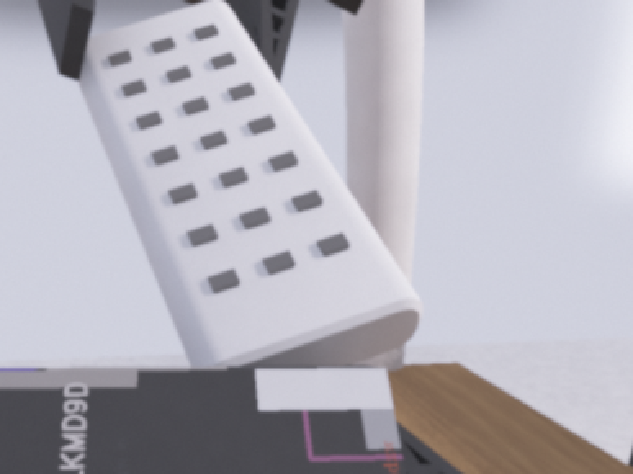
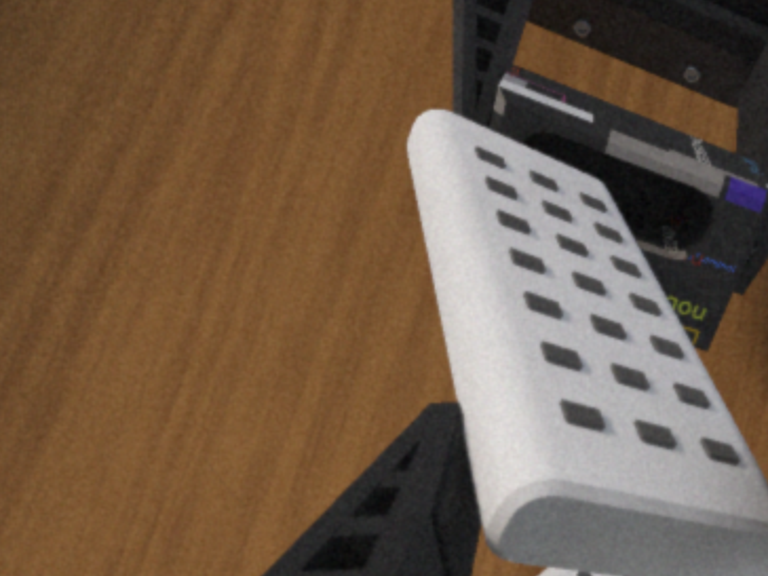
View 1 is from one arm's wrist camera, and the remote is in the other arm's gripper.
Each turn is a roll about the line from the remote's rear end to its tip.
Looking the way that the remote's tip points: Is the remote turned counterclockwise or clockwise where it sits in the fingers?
Clockwise
